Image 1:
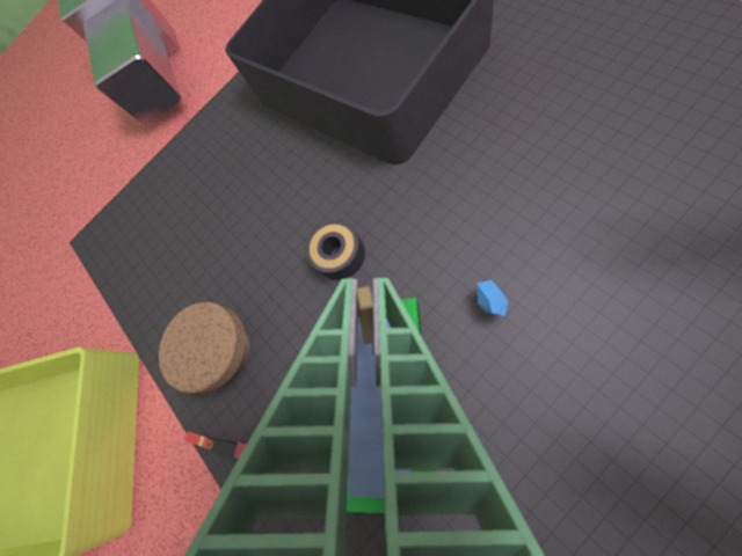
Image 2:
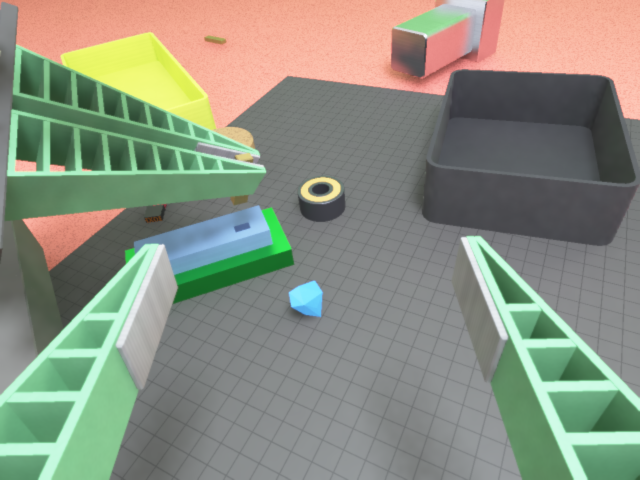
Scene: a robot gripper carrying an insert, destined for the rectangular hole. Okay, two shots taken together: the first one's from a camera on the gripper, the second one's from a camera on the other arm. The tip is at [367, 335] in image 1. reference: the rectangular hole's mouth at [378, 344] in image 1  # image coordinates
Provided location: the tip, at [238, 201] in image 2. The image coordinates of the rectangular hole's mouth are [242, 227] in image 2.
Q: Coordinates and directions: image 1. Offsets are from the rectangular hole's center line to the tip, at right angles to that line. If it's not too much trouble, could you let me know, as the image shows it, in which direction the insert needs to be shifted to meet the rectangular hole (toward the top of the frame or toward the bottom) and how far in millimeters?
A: Toward the bottom of the frame, 1.9 mm

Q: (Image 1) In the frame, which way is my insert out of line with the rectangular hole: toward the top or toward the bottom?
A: top

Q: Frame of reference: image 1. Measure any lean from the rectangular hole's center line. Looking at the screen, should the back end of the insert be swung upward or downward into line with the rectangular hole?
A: downward

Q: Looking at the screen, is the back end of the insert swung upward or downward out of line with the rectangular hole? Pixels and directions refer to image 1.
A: upward

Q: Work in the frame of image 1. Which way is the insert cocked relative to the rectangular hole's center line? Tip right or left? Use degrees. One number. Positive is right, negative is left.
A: -13

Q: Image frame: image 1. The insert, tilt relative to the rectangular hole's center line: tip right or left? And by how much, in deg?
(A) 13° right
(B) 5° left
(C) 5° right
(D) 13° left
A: D

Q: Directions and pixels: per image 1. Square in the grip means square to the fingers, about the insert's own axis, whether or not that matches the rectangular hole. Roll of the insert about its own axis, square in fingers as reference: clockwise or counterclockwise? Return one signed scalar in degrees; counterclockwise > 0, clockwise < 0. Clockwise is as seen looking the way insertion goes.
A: +10

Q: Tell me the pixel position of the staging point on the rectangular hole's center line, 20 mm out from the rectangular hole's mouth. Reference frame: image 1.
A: [365, 339]

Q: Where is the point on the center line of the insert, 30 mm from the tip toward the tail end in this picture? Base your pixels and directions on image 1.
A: [364, 297]

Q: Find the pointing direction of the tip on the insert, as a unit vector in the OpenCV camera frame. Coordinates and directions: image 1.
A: [0.02, 0.53, 0.85]

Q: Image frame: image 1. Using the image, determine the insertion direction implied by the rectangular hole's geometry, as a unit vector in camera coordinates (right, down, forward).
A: [0.25, 0.29, 0.92]

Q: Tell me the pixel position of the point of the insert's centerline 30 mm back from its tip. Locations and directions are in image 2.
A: [244, 157]

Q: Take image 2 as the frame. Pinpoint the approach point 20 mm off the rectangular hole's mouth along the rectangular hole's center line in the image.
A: [234, 198]

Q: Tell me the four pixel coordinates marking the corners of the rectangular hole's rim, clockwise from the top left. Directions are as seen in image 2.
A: [233, 226], [248, 222], [250, 228], [235, 232]

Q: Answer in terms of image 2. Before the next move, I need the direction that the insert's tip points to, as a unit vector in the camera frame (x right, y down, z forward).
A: [-0.22, 0.62, 0.76]

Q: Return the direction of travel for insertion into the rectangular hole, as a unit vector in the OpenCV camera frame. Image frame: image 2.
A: [0.09, 0.73, 0.68]

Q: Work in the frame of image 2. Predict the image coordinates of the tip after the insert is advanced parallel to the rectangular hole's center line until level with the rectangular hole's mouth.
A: [245, 226]

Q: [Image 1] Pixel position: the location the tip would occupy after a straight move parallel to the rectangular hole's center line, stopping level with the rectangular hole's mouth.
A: [377, 340]

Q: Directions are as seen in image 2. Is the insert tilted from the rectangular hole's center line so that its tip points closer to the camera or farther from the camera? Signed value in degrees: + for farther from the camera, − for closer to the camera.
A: +13

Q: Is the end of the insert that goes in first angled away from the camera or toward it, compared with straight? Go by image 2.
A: away
